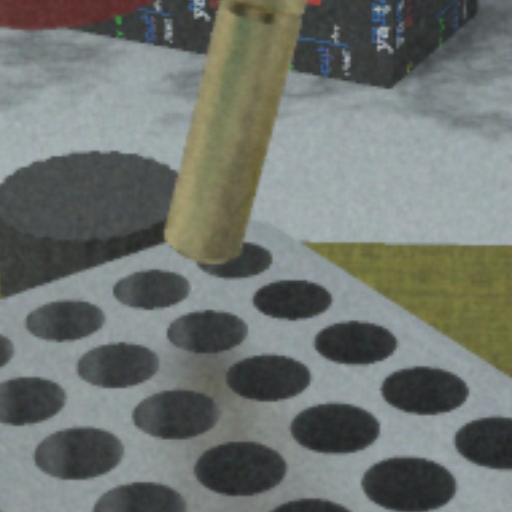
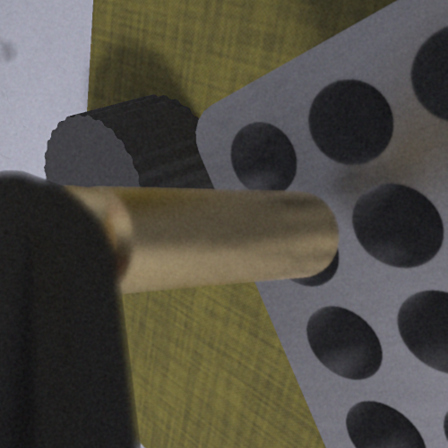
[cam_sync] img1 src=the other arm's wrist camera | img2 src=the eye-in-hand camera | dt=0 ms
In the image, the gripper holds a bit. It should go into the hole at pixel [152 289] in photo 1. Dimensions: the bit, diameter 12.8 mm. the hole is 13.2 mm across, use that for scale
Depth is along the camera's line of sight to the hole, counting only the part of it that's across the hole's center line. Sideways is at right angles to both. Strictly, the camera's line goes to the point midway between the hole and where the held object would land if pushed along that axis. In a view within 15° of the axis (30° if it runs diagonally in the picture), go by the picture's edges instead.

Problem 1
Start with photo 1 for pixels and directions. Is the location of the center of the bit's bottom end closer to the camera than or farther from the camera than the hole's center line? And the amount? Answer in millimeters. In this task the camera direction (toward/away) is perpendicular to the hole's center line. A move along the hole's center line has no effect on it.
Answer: 6 mm closer
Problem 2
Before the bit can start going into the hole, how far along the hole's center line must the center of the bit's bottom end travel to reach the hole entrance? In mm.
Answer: 11 mm
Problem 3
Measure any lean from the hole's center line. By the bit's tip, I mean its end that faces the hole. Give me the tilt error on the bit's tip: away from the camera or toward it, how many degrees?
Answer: Toward the camera, 5°
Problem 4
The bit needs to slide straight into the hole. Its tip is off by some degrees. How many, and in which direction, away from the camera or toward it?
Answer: 5 degrees, toward the camera.
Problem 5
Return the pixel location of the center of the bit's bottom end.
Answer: (200, 249)
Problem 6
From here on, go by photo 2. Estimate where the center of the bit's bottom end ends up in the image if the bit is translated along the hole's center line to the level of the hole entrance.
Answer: (341, 214)
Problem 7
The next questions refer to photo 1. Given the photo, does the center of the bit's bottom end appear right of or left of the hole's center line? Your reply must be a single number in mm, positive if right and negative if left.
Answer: 8
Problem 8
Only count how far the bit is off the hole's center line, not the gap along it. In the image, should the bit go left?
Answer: Yes
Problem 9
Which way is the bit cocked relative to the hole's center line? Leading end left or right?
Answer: Left
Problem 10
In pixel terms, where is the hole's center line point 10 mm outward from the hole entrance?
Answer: (149, 237)
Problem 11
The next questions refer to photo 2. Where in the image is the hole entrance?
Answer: (302, 250)
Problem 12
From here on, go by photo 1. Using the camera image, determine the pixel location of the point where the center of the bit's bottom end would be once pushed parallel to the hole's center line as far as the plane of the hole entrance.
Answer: (202, 305)
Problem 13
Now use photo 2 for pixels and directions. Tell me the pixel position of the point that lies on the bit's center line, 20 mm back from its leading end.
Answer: (213, 237)
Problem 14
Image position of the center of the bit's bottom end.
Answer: (303, 234)
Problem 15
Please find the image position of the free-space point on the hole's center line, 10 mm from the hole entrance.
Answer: (266, 268)
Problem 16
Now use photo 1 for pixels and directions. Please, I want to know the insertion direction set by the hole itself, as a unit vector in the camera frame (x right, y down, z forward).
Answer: [0.05, 0.84, 0.55]
